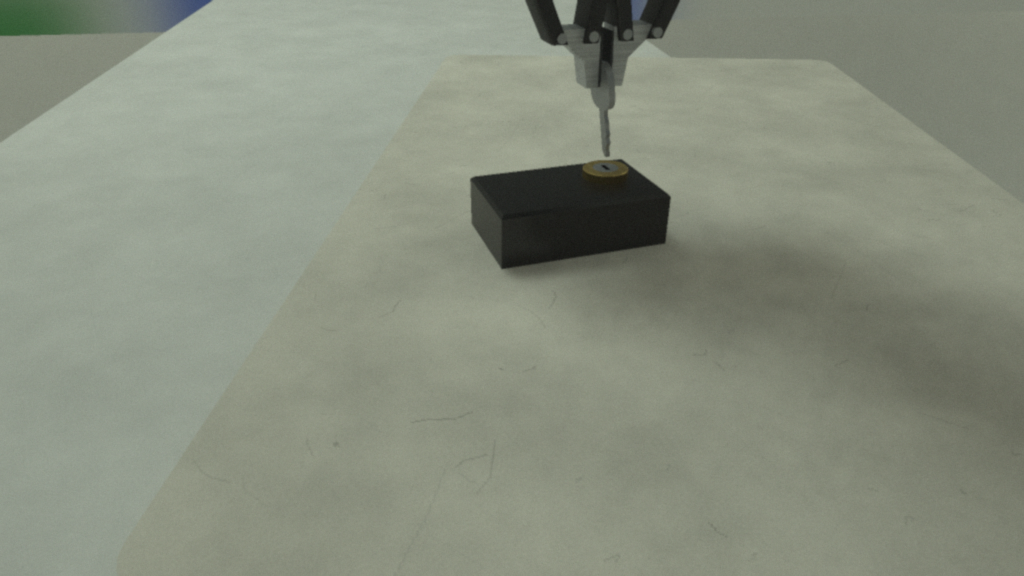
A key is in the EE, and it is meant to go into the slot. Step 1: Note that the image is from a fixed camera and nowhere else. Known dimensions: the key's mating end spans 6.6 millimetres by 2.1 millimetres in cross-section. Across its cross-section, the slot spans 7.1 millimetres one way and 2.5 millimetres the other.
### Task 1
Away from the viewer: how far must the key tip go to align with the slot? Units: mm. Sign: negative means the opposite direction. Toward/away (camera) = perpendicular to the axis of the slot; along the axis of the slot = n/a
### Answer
1
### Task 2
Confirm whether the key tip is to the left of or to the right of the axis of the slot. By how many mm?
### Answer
0 mm
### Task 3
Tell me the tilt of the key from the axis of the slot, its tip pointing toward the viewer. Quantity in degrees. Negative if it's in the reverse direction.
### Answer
2
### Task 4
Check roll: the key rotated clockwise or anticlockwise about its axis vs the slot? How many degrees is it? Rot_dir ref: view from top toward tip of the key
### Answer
Hard to tell from this view: somewhere between 6 degrees clockwise and 29 degrees anticlockwise. A closer look or another angle would help.
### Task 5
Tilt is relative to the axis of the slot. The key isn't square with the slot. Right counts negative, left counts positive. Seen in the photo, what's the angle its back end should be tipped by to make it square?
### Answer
-8°
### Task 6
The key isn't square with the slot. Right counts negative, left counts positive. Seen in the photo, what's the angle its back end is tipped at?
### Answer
8°
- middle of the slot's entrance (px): (605, 167)
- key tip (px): (607, 156)
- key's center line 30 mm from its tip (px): (602, 95)
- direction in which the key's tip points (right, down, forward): [0.13, 0.88, 0.45]
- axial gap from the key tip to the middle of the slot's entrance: 6 mm
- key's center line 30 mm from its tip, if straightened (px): (611, 95)
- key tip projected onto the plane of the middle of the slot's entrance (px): (606, 168)
